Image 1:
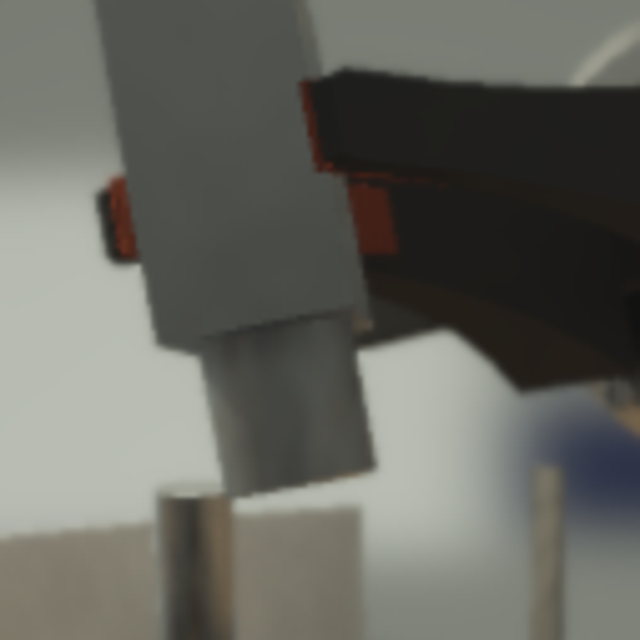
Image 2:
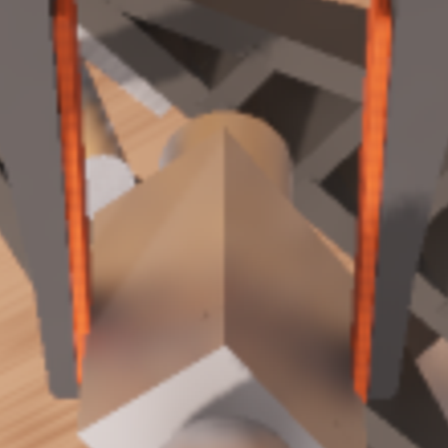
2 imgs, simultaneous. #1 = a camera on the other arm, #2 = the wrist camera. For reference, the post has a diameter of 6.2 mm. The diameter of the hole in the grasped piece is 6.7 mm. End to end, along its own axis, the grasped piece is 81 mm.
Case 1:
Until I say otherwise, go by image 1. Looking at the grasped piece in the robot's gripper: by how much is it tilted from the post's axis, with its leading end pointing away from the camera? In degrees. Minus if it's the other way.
-11
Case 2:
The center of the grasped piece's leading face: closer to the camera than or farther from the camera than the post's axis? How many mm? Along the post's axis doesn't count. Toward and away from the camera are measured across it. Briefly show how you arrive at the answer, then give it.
Image 1: leading end at [302, 485], post at [193, 488]
Image 2: leading end at [225, 168], post at [97, 188]
Let g be the gap along the axis, d the offset away from image 1's camera, and s the offset to the right in image 1
s ≈ 8.1 mm
In image 1 it looks 0.0 mm out along the axis: 0.98 g + 0.21 d - 0.01 s = 0.0
In image 2 it looks 2.3 mm out along the axis: 0.58 g - 0.7 d - 0.42 s = 2.3
Solving: g = 1.6 mm, d = -6.9 mm
So: 6.9 mm closer
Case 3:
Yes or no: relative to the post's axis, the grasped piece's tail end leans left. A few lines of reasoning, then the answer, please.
Leading end at [302, 485]
30 mm back along its center line: [226, 83]
If it were straight, that would be at [304, 58]
The difference has a component of 75.8 px left
At about 14.42 px/mm, that's 75.8 / 14.42 = 5.3 mm
Its tail end leans asin(5.3 / 30) = 10° that way, so its leading end points right
So: yes
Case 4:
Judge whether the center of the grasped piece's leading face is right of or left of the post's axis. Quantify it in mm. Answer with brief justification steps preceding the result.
Leading end at [302, 485], post at [193, 488]
Gap along the axis ≈ 1.5 mm
Pushed straight on, it lands at [302, 506]
Its miss has a component of 108.8 px right
Scale that way ≈ 13.5 px/mm
Offset = 108.8 / 13.5 = 8.1 mm
So: 8.1 mm right
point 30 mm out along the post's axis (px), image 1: [188, 92]
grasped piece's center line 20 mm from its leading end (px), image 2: [225, 316]
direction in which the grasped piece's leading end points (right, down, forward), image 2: [0.00, -0.74, 0.67]
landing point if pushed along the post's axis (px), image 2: [220, 158]
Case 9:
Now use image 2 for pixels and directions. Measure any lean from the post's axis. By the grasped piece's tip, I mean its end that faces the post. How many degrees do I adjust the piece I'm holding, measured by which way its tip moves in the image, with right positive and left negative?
-14°
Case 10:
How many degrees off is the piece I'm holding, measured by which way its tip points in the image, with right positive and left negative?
14°
